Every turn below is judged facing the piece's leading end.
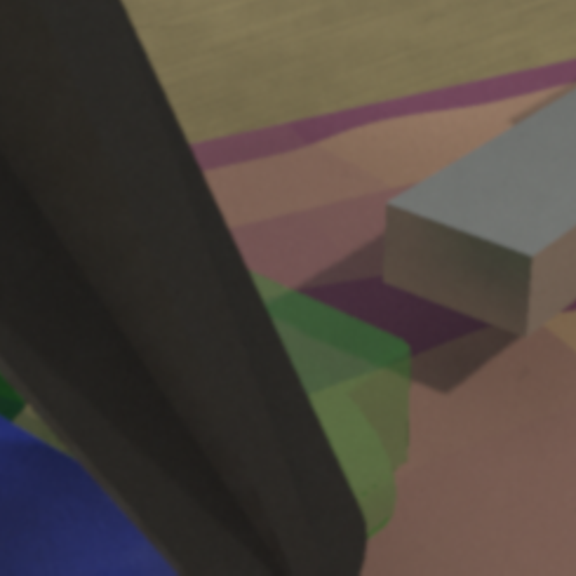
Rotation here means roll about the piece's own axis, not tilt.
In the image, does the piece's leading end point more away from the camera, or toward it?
Away

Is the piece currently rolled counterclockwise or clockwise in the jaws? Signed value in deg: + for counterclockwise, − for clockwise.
0
